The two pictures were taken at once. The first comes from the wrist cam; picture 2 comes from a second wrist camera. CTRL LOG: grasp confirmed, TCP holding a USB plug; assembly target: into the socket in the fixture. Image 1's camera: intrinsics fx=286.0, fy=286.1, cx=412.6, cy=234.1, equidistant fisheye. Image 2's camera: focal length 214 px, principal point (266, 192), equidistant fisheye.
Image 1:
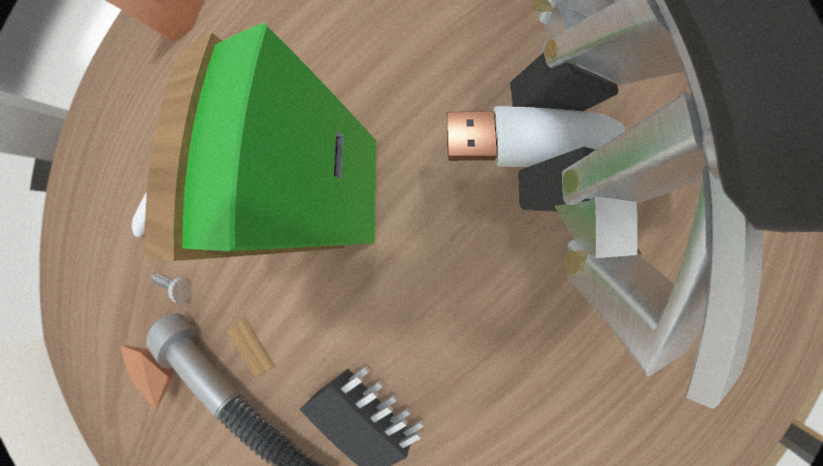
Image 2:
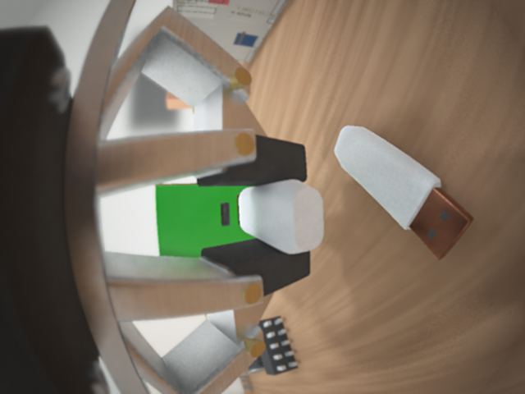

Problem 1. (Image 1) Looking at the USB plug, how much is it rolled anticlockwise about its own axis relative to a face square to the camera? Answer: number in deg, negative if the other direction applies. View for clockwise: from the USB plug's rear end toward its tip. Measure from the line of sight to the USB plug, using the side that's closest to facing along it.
-19.6
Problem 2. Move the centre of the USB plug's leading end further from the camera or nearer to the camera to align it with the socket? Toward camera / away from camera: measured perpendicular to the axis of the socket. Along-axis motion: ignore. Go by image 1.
nearer
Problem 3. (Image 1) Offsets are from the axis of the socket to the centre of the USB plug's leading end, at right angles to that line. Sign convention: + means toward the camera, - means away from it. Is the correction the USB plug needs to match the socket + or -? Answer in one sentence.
The correction is +.
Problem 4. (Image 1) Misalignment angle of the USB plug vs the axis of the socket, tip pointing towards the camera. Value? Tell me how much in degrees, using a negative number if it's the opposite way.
0.0
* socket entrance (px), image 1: (338, 154)
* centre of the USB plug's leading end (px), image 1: (447, 136)
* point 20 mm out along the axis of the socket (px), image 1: (414, 149)
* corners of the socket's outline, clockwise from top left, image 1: (336, 130), (343, 136), (341, 179), (333, 175)
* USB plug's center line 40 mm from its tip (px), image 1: (596, 141)
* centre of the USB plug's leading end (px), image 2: (242, 209)
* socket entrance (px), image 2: (225, 214)
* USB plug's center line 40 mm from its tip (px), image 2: (288, 216)
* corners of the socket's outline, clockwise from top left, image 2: (220, 202), (229, 202), (230, 225), (221, 226)
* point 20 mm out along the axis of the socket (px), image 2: (233, 217)
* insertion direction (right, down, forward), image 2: [-0.36, 0.03, 0.93]
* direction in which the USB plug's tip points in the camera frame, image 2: [-0.36, 0.03, 0.93]
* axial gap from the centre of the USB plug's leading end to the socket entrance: 28.1 mm
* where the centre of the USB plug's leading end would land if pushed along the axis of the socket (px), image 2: (229, 206)
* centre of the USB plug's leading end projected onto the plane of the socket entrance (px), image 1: (342, 143)
